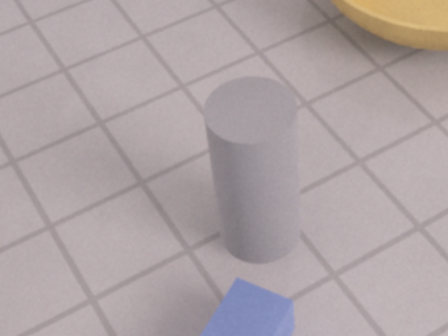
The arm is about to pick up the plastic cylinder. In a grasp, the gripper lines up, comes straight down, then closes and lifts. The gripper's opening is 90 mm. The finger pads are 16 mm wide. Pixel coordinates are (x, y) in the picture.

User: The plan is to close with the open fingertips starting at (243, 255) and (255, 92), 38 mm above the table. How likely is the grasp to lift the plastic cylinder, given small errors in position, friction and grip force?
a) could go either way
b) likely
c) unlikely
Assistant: b
